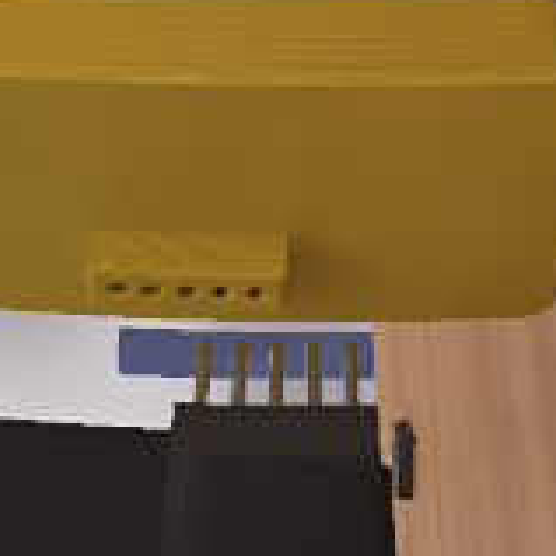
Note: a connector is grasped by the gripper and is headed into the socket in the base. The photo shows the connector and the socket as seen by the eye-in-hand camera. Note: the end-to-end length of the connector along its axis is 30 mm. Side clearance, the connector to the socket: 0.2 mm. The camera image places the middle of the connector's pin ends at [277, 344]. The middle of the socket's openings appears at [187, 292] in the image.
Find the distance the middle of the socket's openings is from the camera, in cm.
13.6 cm
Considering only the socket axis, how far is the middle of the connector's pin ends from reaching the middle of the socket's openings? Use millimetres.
6 mm
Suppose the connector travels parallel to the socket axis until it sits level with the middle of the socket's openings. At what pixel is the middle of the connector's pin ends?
[278, 296]
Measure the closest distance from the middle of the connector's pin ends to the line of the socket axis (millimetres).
9
